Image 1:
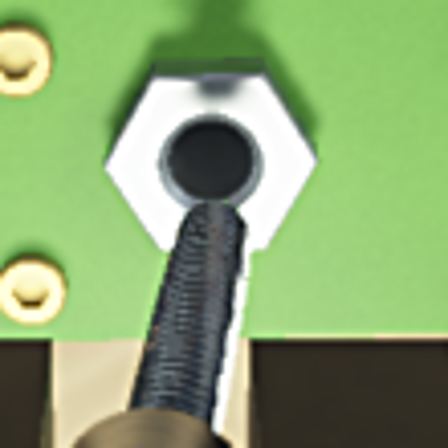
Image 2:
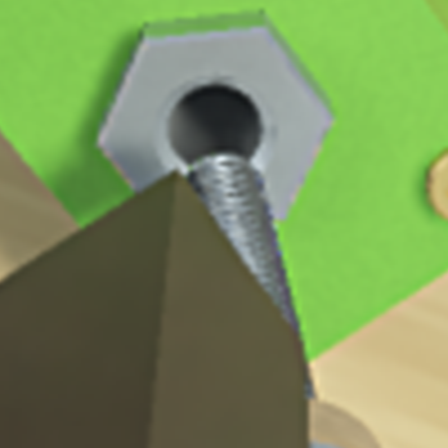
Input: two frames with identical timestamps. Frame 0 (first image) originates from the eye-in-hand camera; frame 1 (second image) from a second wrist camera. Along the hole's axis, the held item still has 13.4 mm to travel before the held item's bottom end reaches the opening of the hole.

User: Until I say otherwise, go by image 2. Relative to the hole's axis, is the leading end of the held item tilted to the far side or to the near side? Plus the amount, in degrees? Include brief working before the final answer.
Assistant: If it were straight, the held item would be seen about 21° from end-on
It's seen about 25° from end-on
Its rear end leans 25 - 21 = 4° to the far side, so its leading end points to the near side
Final answer: 4° to the near side

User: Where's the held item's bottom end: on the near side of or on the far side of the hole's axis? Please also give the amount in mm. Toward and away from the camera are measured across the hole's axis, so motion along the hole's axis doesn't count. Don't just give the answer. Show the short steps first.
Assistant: Image 2: leading end at (222, 191), hole at (215, 133)
Image 1: leading end at (214, 234), hole at (210, 165)
Let g be the gap along the axis, d the offset away from image 2's camera, and s the offset to the right in image 2
s ≈ 0.4 mm
In image 2 it looks 3.9 mm out along the axis: 0.33 g + 0.94 d = 3.9
In image 1 it looks 5.2 mm out along the axis: 0.34 g - 0.53 d + 0.78 s = 5.2
Solving: g = 13.5 mm, d = -0.6 mm
Final answer: 0.6 mm to the near side
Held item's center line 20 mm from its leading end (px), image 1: (187, 355)
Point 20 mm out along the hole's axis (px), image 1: (211, 260)
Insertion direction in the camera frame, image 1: [0.03, -0.36, 0.93]
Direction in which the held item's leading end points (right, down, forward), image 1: [0.12, -0.39, 0.92]
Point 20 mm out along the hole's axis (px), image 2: (216, 236)
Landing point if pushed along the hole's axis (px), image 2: (220, 126)
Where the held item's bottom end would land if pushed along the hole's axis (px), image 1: (213, 172)
